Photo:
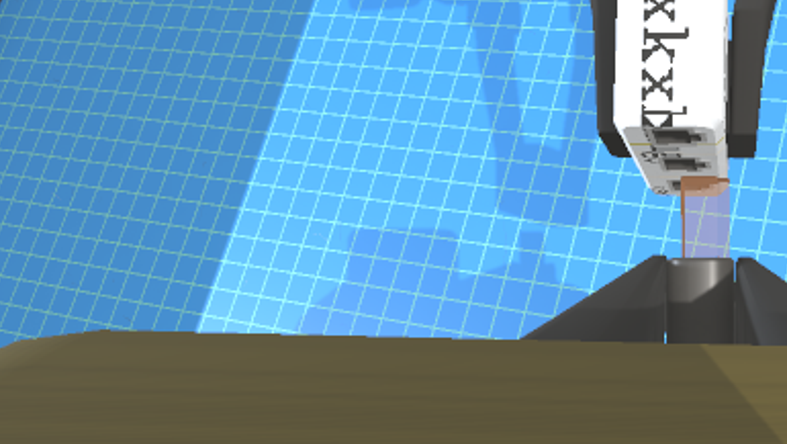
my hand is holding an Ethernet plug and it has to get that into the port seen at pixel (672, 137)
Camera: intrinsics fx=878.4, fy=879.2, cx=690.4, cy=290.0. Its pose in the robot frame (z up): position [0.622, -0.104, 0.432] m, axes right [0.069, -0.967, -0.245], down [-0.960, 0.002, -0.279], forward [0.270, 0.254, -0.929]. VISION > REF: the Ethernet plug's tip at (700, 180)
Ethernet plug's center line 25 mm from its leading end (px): (701, 312)
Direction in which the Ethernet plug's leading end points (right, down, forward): [0.00, -1.00, 0.03]
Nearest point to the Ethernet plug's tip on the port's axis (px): (670, 187)
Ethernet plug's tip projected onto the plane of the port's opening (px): (701, 127)
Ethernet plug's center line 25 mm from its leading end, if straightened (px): (697, 312)
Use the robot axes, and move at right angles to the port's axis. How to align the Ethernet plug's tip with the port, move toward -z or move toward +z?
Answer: -z
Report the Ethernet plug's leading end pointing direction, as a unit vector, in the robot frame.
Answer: [0.97, 0.01, 0.26]
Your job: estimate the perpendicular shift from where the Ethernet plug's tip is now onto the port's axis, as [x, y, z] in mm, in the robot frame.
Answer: [1.3, 7.6, -6.1]
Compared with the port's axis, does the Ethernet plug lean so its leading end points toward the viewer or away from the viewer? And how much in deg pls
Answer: Toward, 2.9°
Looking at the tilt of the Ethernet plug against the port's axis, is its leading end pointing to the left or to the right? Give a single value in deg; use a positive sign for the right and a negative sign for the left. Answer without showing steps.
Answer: -1.7
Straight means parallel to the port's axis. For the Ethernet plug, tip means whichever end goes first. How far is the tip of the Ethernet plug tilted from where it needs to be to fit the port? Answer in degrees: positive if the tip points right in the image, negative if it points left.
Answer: -1.7°
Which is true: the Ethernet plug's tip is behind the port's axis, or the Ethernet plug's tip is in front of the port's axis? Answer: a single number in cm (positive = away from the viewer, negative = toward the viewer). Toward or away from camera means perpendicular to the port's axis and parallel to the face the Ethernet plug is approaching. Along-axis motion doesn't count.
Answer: -0.80
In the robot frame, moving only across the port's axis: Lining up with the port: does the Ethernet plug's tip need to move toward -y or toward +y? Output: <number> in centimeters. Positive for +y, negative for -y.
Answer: +0.76
